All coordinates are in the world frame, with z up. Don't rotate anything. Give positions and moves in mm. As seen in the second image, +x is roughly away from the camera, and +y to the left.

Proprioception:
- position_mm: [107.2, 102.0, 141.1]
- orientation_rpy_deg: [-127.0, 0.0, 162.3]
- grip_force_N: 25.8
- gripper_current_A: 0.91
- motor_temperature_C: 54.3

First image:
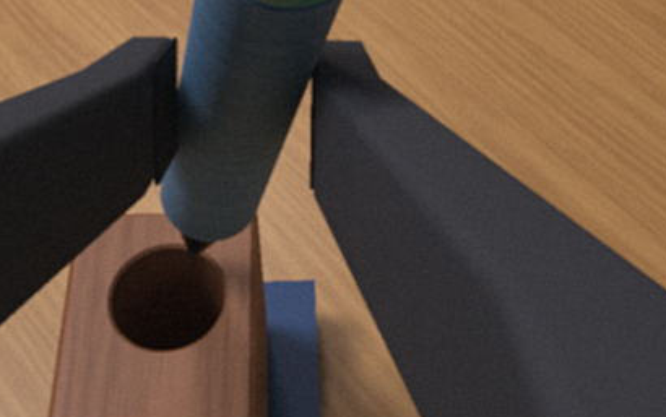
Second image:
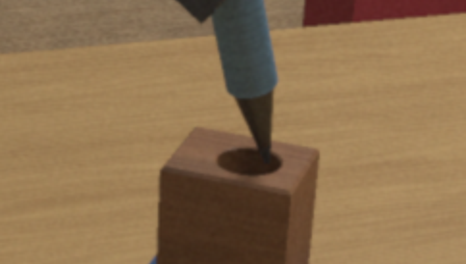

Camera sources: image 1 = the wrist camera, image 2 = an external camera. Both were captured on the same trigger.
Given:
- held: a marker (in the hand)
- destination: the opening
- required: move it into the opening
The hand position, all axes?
[107.2, 102.0, 141.1]
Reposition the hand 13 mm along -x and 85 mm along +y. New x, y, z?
[94.2, 187.0, 141.1]
